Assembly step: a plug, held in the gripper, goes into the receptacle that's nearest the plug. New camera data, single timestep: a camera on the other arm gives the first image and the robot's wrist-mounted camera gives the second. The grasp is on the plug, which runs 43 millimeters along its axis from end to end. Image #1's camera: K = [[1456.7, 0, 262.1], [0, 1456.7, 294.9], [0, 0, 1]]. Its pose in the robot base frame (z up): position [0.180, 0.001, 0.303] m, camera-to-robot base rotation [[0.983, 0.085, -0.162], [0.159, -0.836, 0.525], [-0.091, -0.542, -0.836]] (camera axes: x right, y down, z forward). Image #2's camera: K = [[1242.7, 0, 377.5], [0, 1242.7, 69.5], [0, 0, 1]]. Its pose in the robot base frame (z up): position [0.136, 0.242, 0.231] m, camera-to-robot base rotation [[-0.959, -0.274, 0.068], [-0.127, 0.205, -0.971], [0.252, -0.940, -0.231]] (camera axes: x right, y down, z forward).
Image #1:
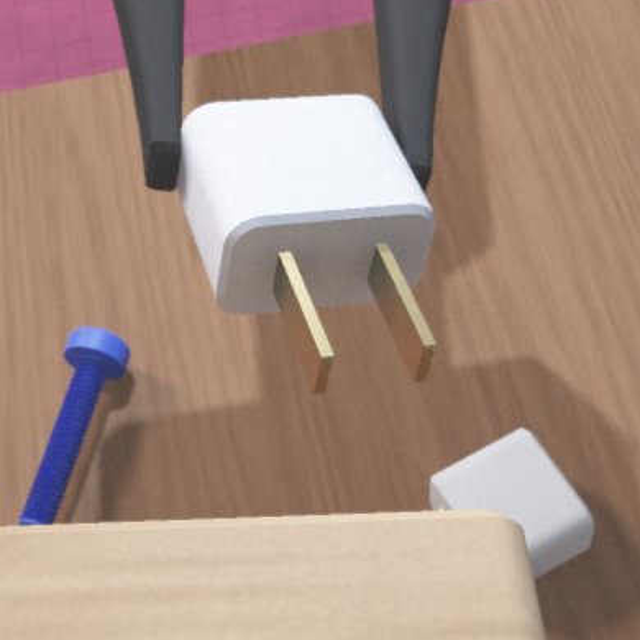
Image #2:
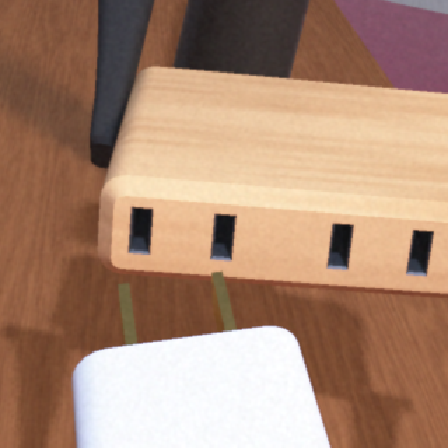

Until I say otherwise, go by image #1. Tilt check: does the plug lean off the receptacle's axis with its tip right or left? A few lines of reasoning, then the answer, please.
Tip at [375, 371]
30 mm back along its center line: [302, 206]
If it were straight, that would be at [349, 187]
The difference has a component of 49.1 px left
At about 7.68 px/mm, that's 49.1 / 7.68 = 6.4 mm
Its back end leans asin(6.4 / 30) = 12° that way, so its tip points right
Final answer: right
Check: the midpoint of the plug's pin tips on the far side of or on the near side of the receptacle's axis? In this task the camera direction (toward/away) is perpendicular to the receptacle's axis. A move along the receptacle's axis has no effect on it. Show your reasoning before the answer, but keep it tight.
Image #1: tip at [375, 371], receptacle at [395, 540]
Image #2: tip at [171, 294], receptacle at [182, 234]
Let g be the gap along the axis, d the offset away from image #1's camera, and s the offset to the right in image #1
s ≈ 0.5 mm
In image #1 it looks 19.5 mm out along the axis: 0.87 g - 0.5 d = 19.5
In image #2 it looks 8.3 mm out along the axis: 0.49 g + 0.86 d - 0.1 s = 8.3
Solving: g = 21.1 mm, d = -2.3 mm
Final answer: near side
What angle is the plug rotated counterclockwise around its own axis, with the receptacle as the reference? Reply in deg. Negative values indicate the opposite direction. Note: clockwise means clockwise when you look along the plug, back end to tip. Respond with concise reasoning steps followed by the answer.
Across its tip, its midline runs from [318, 378] to [431, 365]
Matched to the receptacle, that would run from [317, 382] to [433, 360]
So it's rolled about 6° counterclockwise
Final answer: +6
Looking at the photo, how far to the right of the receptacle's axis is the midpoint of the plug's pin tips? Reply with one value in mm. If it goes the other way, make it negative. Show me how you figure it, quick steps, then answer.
Tip at [375, 371], receptacle at [395, 540]
Gap along the axis ≈ 21.2 mm
Pushed straight in, it lands at [398, 529]
Its miss has a component of 4.5 px right
Scale that way ≈ 9.28 px/mm
Offset = 4.5 / 9.28 = 0.5 mm
Final answer: +0.5
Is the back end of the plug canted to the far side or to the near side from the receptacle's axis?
far side
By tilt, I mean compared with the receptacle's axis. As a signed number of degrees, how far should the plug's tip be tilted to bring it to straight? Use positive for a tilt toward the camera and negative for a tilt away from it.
-3°
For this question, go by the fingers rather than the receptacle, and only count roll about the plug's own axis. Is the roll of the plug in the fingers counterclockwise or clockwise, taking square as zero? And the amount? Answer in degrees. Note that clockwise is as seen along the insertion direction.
1° clockwise
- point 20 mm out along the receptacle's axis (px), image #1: [374, 392]
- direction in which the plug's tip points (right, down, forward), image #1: [0.26, 0.68, -0.68]
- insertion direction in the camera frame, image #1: [0.06, 0.76, -0.64]
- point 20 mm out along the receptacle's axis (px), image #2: [171, 304]
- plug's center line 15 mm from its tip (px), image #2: [184, 366]
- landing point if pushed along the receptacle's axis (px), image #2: [182, 220]
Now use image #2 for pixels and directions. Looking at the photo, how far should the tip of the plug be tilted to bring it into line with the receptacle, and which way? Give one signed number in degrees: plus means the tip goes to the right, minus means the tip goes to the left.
12°
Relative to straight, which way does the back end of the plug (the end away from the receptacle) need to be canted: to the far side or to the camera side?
Camera side
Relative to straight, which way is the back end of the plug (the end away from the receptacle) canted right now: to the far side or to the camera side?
Far side
